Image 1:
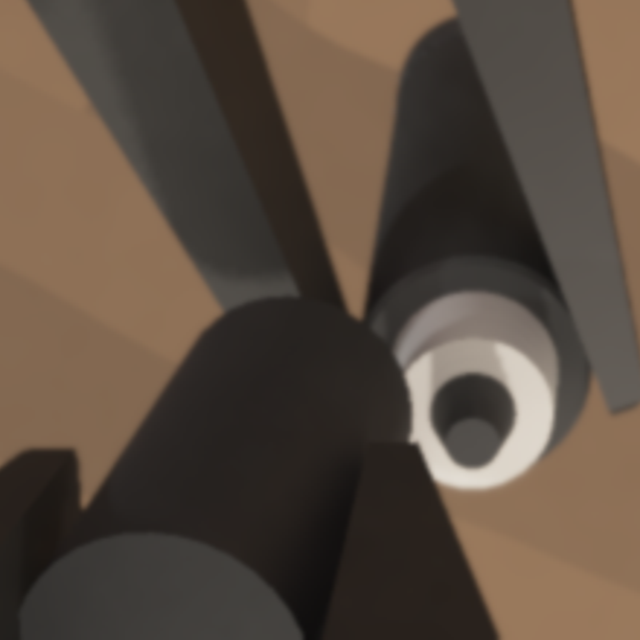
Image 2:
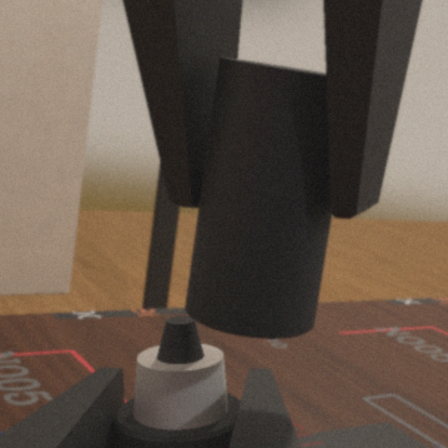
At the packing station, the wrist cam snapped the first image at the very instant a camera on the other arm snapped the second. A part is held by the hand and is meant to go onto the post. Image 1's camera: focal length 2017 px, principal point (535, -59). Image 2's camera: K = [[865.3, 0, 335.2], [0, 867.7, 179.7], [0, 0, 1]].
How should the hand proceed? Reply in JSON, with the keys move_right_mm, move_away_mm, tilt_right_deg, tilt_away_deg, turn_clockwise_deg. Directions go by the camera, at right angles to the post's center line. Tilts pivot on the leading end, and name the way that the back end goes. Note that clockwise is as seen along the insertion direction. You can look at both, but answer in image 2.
{"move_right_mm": -10.1, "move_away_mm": 10.2, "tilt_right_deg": -8, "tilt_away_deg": 1, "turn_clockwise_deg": 0}
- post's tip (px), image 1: (472, 444)
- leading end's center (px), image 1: (295, 406)
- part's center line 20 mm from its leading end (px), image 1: (227, 541)
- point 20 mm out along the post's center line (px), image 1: (470, 570)
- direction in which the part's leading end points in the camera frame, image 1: [0.11, -0.23, 0.97]
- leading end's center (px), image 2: (249, 316)
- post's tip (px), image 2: (180, 319)
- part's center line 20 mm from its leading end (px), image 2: (270, 178)
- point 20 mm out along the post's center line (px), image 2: (179, 189)
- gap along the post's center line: 3.3 mm
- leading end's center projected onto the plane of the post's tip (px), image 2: (249, 339)
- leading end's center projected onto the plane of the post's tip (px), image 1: (299, 389)

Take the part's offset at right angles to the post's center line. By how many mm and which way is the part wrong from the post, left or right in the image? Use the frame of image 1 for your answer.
14.0 mm left
